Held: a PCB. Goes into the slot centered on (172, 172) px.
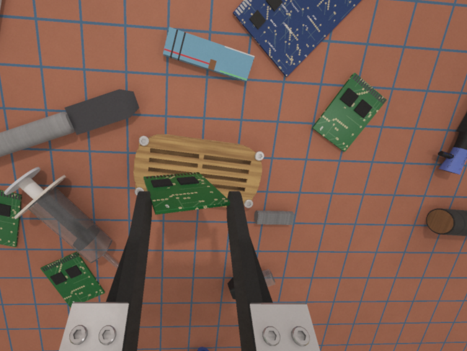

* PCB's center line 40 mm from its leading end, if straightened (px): (171, 201)
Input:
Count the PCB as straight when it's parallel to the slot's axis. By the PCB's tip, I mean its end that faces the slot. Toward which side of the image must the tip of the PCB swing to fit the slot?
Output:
Right
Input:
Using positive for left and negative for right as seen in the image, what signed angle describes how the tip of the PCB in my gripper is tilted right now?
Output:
12.3°
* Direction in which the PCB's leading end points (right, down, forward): [-0.27, -0.32, 0.91]
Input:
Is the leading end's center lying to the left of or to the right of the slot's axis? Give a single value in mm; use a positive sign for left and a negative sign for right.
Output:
0.4
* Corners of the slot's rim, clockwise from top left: (148, 167), (196, 172), (196, 177), (147, 171)
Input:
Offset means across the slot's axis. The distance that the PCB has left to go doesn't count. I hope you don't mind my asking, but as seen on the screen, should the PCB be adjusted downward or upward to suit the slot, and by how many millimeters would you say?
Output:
Downward, 6.4 mm
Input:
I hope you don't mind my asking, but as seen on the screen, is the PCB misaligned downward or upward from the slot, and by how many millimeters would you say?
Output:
Upward, 6.4 mm
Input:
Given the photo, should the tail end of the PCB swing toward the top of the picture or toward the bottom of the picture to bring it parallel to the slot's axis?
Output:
Up
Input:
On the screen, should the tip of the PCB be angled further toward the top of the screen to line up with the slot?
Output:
No
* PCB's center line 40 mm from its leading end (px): (191, 203)
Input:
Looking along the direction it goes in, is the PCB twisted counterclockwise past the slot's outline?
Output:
Yes.
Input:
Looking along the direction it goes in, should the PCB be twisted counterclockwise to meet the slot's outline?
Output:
No.
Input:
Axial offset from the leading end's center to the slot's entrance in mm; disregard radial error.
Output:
Can't tell exactly at this size: about 17 to 35 mm. A closer look would settle it.
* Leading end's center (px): (171, 175)
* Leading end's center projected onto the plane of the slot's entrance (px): (171, 163)
